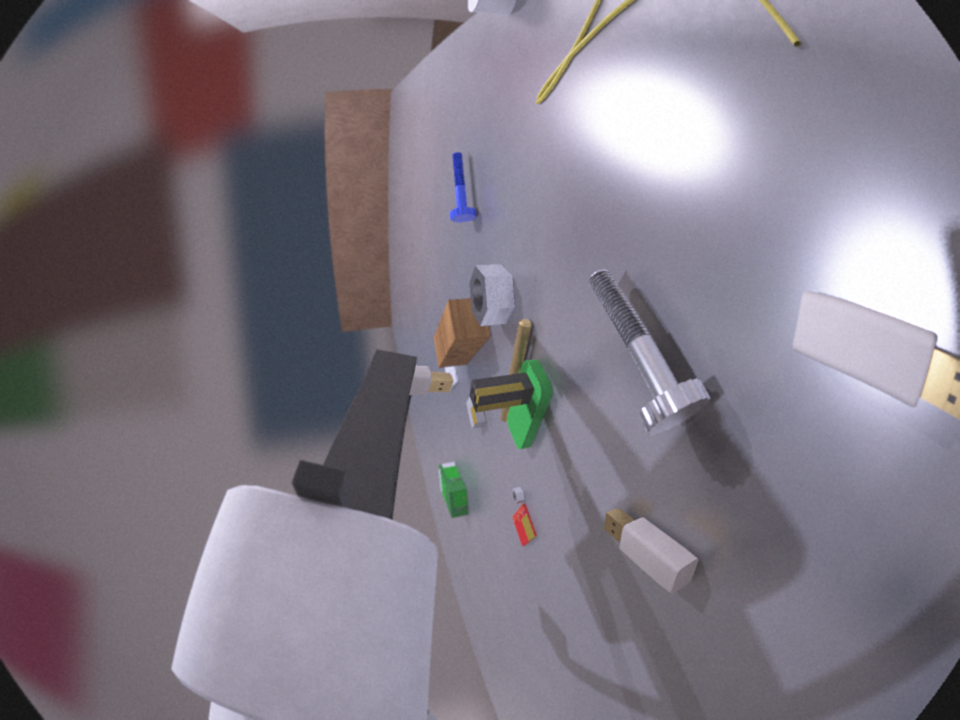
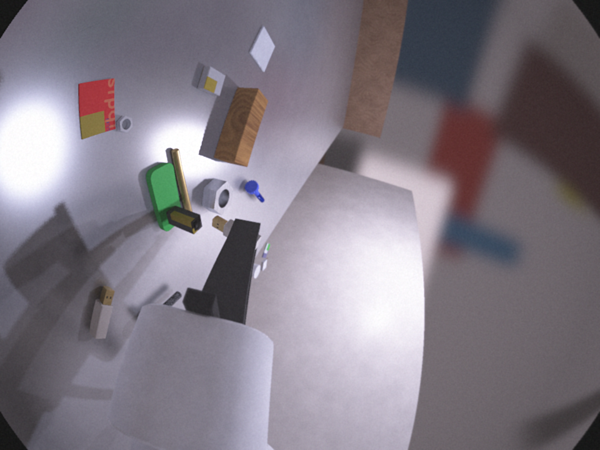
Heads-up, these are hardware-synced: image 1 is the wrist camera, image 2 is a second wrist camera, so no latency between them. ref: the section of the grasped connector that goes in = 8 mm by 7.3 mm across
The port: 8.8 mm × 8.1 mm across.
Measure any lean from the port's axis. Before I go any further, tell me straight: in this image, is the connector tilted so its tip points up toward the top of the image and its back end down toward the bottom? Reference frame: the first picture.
No
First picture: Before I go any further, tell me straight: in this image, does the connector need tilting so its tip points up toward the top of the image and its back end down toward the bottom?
Yes
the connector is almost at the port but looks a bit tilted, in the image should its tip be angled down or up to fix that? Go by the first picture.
its tip should be angled up.
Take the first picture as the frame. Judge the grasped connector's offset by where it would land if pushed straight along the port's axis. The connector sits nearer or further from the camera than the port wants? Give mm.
Further, 7 mm.
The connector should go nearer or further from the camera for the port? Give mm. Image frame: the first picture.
Nearer, 7 mm.
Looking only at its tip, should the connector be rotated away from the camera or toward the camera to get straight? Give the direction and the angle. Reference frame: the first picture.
Toward the camera, 10°
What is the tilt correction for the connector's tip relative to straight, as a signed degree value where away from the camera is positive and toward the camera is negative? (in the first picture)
-10°
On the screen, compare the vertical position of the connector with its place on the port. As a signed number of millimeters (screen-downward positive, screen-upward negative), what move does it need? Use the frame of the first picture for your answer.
+9 mm
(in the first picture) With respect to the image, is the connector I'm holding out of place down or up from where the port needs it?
up
